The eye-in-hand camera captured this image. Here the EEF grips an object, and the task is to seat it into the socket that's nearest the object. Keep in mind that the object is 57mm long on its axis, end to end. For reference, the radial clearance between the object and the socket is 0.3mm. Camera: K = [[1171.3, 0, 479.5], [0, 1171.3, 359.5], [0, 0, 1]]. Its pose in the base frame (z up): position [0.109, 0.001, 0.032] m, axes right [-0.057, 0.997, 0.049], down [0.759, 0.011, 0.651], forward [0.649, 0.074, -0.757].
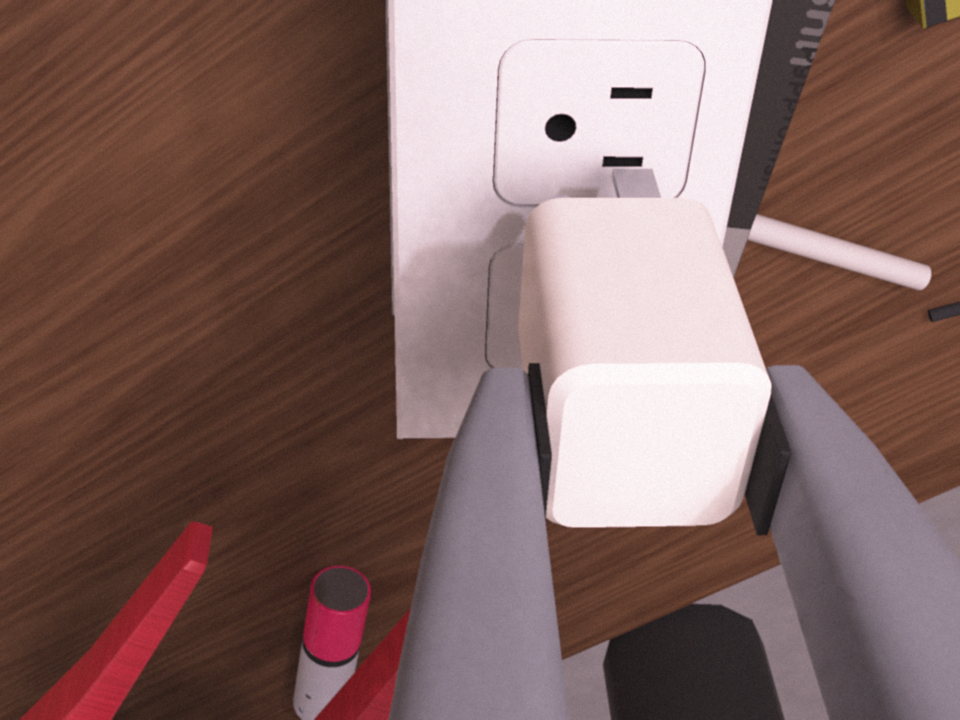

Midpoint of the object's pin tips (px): (595, 205)
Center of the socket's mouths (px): (596, 127)
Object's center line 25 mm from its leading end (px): (616, 300)
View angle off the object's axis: 34°
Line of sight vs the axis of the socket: 31°
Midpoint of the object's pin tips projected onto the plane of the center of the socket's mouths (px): (586, 165)

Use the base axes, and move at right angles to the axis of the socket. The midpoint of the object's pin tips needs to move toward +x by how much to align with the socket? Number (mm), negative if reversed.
-7.2

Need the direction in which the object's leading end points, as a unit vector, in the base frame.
[0.00, 0.00, -1.00]

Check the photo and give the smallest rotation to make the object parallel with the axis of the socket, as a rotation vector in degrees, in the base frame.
[0, 0, 0]

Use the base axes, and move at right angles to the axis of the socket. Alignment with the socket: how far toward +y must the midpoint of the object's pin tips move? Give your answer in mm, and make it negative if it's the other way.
+0.7

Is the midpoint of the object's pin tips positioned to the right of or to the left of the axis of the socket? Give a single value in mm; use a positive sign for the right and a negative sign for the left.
-3.0

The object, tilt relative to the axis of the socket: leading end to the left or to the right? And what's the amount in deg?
0°

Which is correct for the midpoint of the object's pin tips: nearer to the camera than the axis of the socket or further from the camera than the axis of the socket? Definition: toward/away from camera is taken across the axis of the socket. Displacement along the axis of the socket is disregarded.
Further

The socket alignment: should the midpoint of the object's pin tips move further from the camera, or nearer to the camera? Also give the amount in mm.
Nearer, 6.6 mm

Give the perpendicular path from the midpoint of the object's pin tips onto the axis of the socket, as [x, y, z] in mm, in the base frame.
[-7.2, 0.7, 0.0]
